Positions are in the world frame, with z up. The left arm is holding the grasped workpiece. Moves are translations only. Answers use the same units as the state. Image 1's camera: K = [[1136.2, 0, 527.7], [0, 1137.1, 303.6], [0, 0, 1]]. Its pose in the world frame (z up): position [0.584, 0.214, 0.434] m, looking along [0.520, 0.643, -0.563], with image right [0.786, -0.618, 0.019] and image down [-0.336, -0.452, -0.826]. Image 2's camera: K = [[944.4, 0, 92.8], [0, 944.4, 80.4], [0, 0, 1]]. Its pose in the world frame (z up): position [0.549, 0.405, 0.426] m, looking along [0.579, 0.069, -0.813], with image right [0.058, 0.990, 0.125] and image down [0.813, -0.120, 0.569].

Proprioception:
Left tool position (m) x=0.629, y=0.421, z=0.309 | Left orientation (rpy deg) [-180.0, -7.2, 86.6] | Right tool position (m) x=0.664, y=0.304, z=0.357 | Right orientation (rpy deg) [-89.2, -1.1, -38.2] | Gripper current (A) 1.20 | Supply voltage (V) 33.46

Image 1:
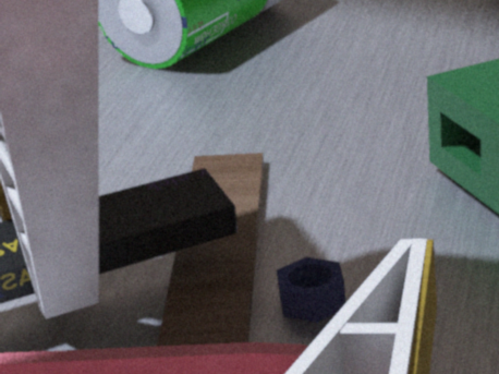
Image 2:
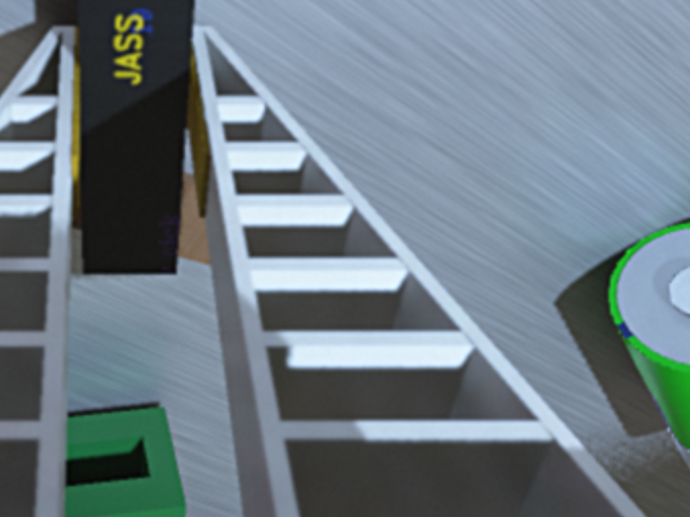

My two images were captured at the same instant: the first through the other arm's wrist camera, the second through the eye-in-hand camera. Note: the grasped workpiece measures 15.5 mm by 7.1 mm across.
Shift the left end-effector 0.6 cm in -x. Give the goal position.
x=0.623, y=0.421, z=0.309
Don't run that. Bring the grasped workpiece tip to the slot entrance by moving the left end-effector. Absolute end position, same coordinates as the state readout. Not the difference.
x=0.686, y=0.414, z=0.309
